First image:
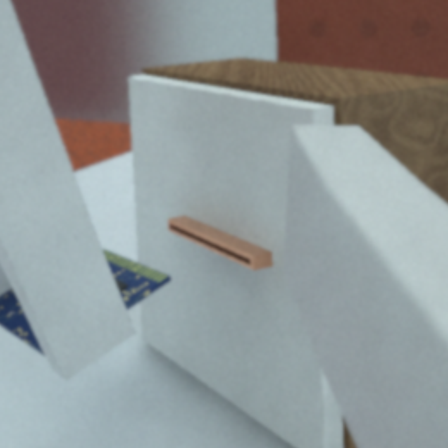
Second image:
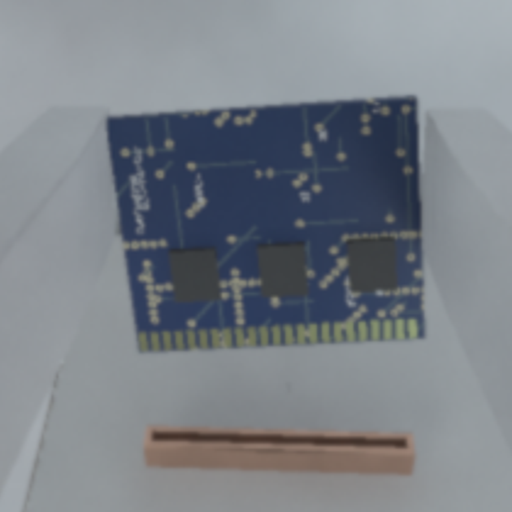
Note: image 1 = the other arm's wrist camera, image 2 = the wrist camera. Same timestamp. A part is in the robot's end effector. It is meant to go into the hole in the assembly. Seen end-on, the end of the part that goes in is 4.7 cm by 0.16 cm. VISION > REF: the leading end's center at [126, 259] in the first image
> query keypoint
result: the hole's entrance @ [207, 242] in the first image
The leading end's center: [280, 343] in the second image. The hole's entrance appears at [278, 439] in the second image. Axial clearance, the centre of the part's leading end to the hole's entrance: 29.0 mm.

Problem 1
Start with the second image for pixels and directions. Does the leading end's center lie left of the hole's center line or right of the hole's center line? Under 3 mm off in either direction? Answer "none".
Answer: none

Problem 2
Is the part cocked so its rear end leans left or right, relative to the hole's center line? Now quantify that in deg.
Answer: left, 5°

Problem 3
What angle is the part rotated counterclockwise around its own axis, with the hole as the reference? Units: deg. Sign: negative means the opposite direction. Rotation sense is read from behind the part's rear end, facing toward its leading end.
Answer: 1

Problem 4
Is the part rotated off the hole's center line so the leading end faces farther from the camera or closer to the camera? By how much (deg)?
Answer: closer, 18°

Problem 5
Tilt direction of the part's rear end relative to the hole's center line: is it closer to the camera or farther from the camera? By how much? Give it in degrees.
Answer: farther, 18°
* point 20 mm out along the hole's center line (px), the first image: [152, 253]
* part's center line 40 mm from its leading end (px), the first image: [17, 329]
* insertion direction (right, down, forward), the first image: [0.90, -0.09, 0.42]
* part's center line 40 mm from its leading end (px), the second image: [260, 117]
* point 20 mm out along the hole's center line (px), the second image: [280, 375]
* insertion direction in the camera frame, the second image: [0.01, 0.82, 0.58]
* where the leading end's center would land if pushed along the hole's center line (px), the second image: [278, 439]
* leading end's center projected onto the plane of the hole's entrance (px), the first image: [207, 242]

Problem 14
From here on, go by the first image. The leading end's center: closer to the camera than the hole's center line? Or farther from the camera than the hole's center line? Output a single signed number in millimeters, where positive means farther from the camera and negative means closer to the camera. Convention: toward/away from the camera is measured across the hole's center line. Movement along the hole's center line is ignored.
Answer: 0
